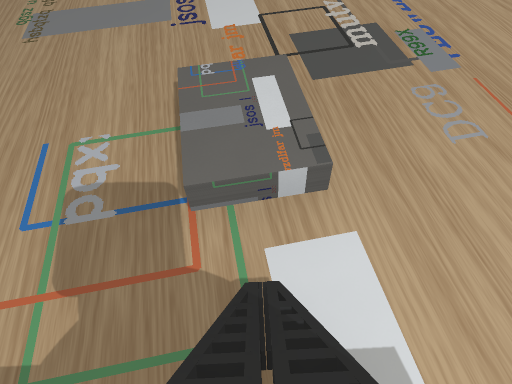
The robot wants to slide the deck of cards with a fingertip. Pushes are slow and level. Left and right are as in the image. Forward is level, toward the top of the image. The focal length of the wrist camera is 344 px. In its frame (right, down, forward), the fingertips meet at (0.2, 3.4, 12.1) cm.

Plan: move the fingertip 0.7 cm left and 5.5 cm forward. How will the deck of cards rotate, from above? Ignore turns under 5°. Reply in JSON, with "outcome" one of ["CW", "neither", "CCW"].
{"outcome": "neither"}
